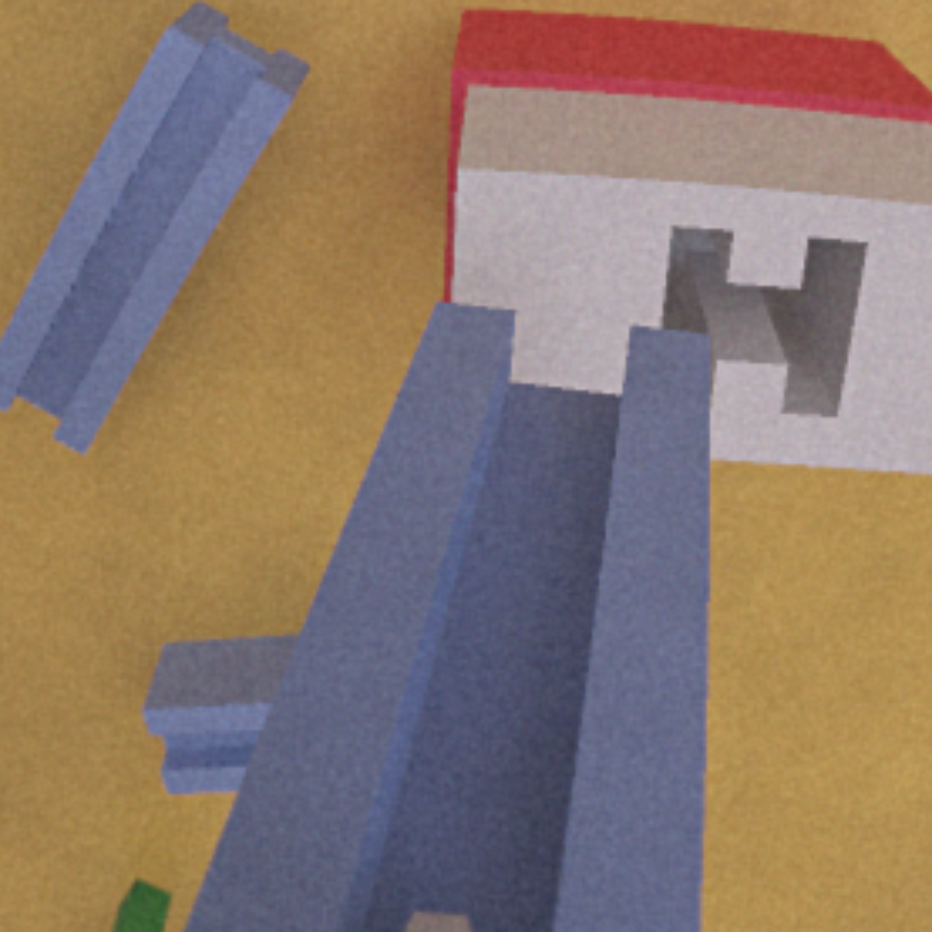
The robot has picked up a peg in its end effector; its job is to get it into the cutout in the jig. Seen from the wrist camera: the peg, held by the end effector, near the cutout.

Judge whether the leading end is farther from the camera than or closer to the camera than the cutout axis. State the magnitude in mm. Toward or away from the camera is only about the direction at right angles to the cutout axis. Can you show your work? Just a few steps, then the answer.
Leading end at [561, 433], cutout at [758, 324]
Gap along the axis ≈ 72.1 mm
Pushed straight in, it lands at [550, 242]
Its miss has a component of 124.4 px closer to the camera
Scale that way ≈ 5.1 px/mm
Offset = 124.4 / 5.1 = 24.4 mm
Answer: Closer, 24.4 mm
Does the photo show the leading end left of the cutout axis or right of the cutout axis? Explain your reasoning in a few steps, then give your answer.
Leading end at [561, 433], cutout at [758, 324]
Gap along the axis ≈ 72.1 mm
Pushed straight in, it lands at [550, 242]
Its miss has a component of 184.8 px left
Scale that way ≈ 5.54 px/mm
Offset = 184.8 / 5.54 = 33.4 mm
Answer: Left
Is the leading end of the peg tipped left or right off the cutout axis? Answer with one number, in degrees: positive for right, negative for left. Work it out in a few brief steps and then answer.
Leading end at [561, 433]
50 mm back along its center line: [517, 661]
If it were straight, that would be at [572, 661]
The difference has a component of 53.8 px left
At about 9.55 px/mm, that's 53.8 / 9.55 = 5.6 mm
Its tail end leans asin(5.6 / 50) = 6° that way, so its leading end points right
Answer: +6
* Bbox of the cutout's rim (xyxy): [652, 227, 866, 416]
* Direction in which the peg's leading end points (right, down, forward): [0.13, -0.57, 0.81]
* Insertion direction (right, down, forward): [0.02, -0.57, 0.82]
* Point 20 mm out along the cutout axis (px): [775, 371]
